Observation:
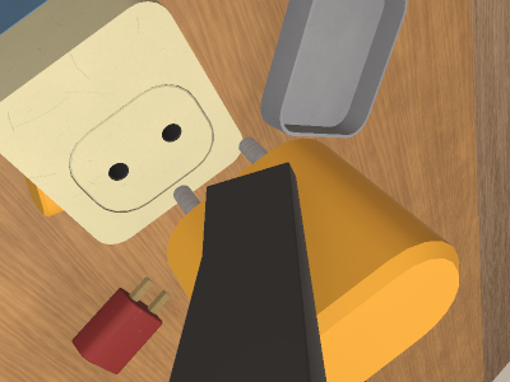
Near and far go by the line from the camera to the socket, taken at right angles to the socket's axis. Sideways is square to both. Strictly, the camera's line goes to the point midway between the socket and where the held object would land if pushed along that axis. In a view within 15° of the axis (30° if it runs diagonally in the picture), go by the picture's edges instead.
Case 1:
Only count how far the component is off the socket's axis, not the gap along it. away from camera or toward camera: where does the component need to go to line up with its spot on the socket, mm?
away from camera, 9.4 mm

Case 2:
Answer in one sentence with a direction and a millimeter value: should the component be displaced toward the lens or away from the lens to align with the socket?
It should be displaced 9.4 mm away from the lens.

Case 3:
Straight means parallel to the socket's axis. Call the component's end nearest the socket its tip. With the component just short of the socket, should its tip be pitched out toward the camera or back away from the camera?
Out toward the camera

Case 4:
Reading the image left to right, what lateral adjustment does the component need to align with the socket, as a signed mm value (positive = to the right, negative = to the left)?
-12.1 mm

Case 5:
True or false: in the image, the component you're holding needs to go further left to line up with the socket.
True
